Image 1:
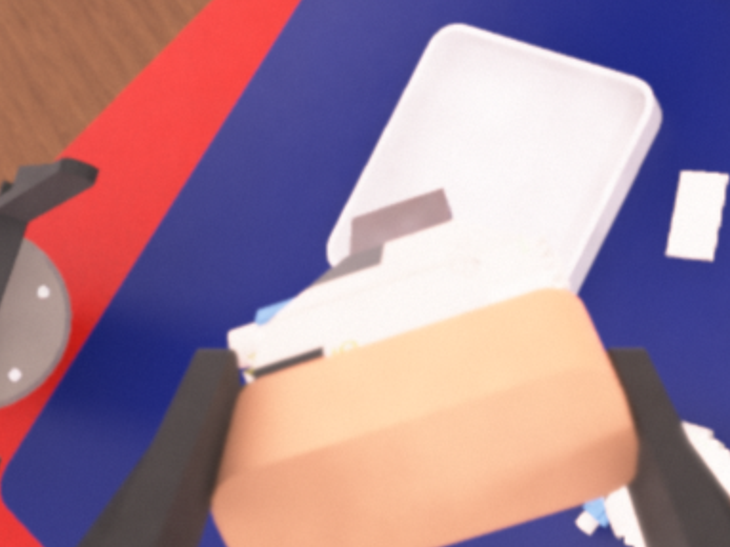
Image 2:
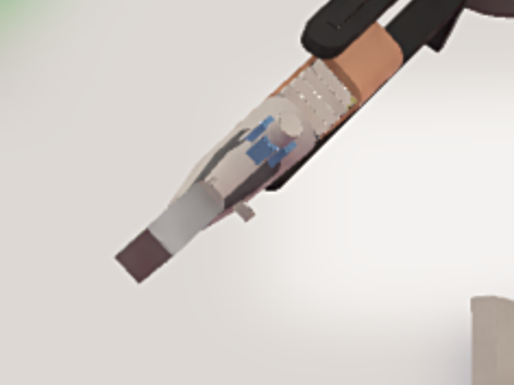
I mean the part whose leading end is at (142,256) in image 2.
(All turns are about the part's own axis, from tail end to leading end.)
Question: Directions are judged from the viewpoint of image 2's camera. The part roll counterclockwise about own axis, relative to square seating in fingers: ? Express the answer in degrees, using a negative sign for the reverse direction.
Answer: -19
